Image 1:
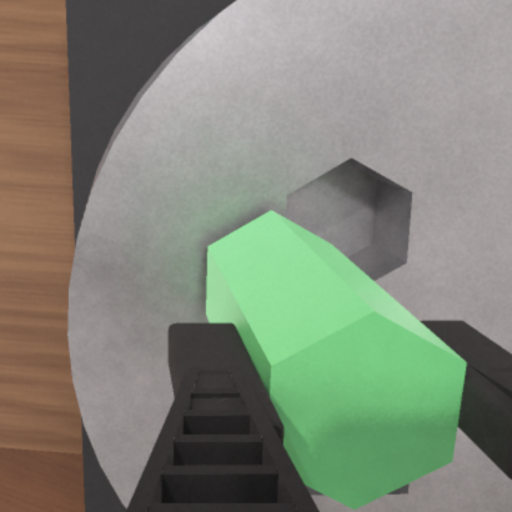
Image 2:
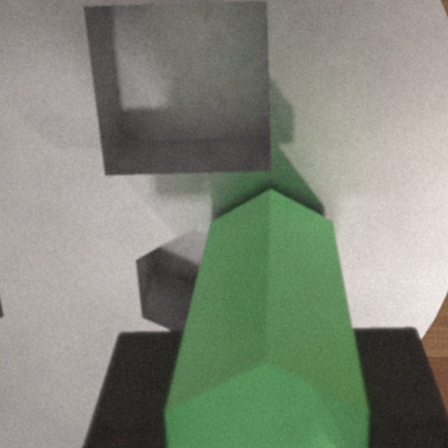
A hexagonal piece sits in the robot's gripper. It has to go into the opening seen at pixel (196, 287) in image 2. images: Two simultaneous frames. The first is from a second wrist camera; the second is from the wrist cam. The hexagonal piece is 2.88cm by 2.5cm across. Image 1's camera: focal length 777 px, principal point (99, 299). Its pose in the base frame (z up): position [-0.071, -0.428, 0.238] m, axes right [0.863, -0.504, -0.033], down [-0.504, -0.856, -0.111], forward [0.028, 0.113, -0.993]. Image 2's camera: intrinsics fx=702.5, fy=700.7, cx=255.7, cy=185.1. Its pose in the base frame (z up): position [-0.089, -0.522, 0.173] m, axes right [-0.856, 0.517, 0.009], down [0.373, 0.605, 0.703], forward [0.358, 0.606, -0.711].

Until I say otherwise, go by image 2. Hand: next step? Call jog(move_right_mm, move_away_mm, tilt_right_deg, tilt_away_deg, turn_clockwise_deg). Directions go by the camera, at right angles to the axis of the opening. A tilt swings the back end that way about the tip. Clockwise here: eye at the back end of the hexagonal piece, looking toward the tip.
jog(-15.4, 11.0, 2, 3, -1)
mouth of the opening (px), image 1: (347, 229)
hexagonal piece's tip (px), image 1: (267, 279)
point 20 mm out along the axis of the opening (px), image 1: (378, 249)
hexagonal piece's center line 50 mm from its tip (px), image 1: (340, 381)
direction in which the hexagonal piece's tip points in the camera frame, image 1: [0.00, -0.32, 0.95]
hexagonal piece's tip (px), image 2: (271, 254)
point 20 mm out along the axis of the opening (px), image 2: (188, 342)
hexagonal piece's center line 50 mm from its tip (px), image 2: (268, 407)
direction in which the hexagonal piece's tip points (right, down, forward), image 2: [0.03, -0.34, 0.94]
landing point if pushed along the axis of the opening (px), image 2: (271, 247)
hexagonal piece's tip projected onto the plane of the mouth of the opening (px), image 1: (265, 276)
